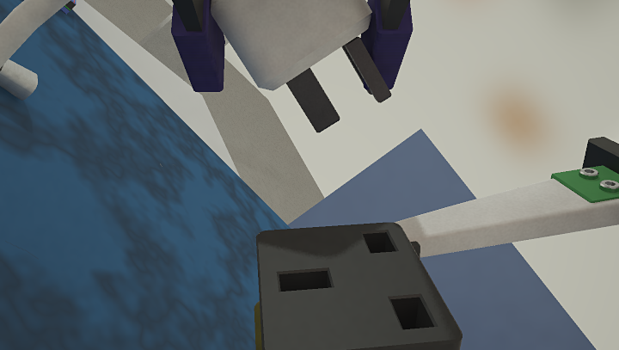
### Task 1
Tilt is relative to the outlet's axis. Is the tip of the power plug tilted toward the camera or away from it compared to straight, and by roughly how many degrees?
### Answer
Toward the camera, 7°
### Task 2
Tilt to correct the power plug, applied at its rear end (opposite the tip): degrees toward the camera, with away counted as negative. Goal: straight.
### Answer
7°
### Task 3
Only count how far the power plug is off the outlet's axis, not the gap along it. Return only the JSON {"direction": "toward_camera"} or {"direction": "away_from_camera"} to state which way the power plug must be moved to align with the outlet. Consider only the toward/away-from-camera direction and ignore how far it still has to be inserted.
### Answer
{"direction": "toward_camera"}
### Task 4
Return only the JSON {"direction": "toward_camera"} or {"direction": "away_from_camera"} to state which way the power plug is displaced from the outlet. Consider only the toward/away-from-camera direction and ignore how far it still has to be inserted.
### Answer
{"direction": "away_from_camera"}
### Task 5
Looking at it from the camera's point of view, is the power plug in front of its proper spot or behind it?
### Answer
behind
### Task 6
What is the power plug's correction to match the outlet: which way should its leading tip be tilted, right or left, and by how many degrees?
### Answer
Left, 33 degrees
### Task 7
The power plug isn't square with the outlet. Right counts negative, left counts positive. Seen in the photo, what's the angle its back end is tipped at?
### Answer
33°
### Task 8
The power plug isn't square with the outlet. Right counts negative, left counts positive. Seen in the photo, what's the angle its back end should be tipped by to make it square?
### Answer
-33°
